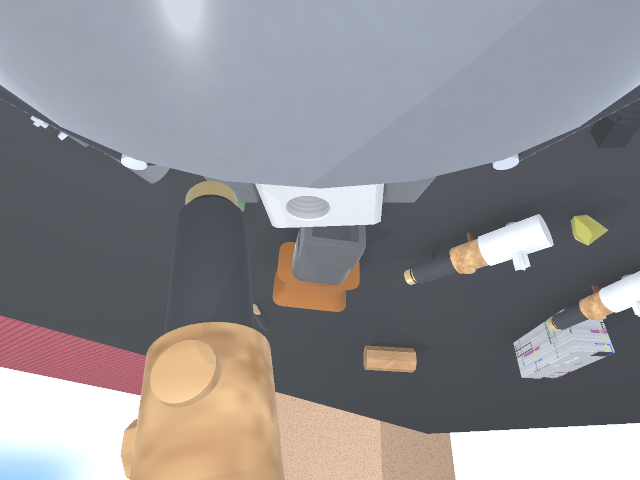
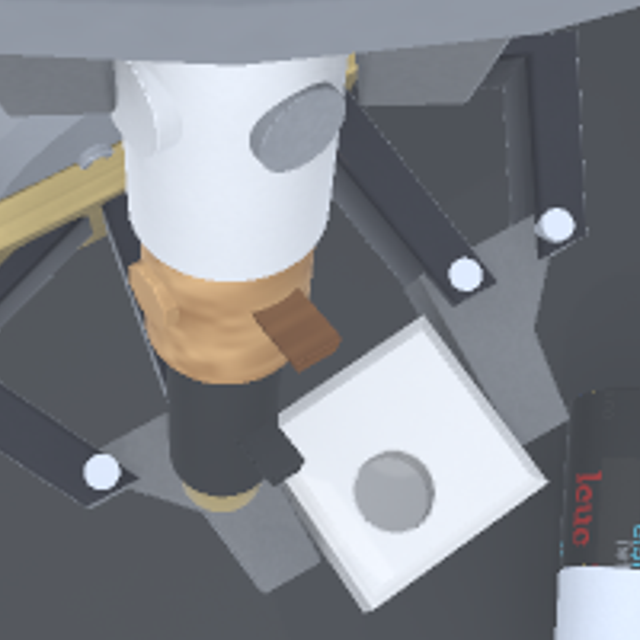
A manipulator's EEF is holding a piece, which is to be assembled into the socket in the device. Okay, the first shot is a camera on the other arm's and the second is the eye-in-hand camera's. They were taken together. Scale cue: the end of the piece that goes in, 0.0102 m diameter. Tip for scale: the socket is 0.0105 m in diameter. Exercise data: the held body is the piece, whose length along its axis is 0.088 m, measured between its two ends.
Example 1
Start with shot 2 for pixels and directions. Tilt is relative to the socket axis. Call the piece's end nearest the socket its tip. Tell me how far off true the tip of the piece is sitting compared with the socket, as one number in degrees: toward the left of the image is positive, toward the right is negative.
2°
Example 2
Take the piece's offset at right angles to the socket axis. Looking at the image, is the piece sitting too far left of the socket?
Yes
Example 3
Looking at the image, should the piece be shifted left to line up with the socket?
No
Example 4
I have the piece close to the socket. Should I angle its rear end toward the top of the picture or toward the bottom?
Bottom
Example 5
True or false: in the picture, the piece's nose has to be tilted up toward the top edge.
True
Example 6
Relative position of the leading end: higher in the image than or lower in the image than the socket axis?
Higher
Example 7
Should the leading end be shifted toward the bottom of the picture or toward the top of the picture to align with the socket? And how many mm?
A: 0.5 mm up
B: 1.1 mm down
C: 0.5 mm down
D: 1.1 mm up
B
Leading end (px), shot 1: [212, 200]
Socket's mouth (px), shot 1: [308, 208]
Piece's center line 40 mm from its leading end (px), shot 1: [210, 387]
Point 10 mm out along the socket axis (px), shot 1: [306, 246]
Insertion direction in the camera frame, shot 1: [0.01, -0.89, 0.46]
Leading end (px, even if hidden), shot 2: [221, 477]
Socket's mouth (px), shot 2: [394, 490]
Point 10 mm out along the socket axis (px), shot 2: [403, 481]
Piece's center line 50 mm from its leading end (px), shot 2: [228, 227]
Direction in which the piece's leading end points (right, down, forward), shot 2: [-0.03, 0.63, 0.77]
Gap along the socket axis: 5.5 mm
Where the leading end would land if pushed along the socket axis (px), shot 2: [222, 482]
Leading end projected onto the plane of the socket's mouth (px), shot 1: [215, 178]
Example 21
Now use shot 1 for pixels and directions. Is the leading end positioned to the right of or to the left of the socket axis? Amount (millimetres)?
Left, 21.0 mm
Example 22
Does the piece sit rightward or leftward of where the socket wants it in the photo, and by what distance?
Leftward, 21.0 mm
